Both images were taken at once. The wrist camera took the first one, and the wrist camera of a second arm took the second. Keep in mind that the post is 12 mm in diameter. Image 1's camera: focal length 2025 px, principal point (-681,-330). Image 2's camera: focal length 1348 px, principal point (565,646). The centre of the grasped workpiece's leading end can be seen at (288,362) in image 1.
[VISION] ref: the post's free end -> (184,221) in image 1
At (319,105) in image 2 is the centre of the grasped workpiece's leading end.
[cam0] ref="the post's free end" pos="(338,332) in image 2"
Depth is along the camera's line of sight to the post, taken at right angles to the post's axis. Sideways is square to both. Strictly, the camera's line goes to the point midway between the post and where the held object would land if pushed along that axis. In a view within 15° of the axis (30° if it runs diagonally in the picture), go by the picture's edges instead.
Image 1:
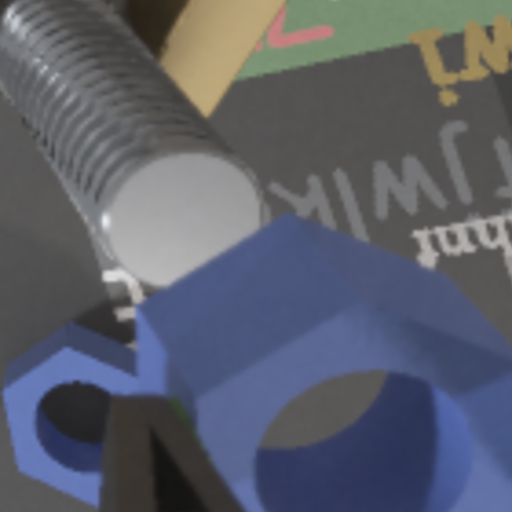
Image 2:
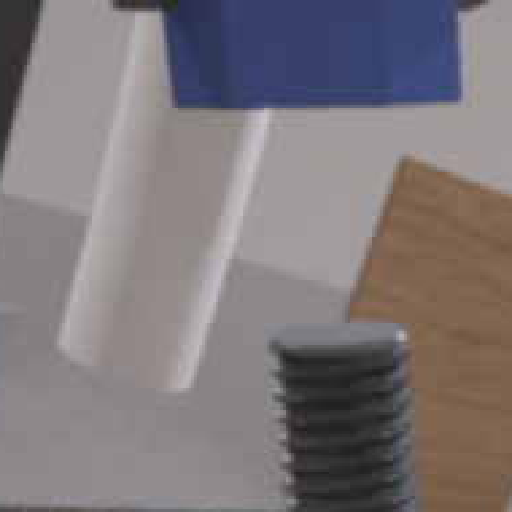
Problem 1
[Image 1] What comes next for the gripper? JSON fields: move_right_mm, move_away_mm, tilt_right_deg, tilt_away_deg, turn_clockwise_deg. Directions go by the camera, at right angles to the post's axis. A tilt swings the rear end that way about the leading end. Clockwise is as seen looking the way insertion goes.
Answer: {"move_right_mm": 0.0, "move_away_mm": 0.0, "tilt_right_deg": 0, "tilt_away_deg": 0, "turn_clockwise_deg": 0}
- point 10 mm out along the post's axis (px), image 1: (240,298)
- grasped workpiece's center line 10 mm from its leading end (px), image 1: (361,461)
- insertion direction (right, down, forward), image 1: [0.03, -0.26, 0.97]
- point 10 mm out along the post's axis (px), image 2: (327,205)
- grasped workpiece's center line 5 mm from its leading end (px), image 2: (313,35)
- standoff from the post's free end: 17.4 mm
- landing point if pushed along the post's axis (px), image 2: (338,332)
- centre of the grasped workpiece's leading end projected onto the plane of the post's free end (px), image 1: (184,221)
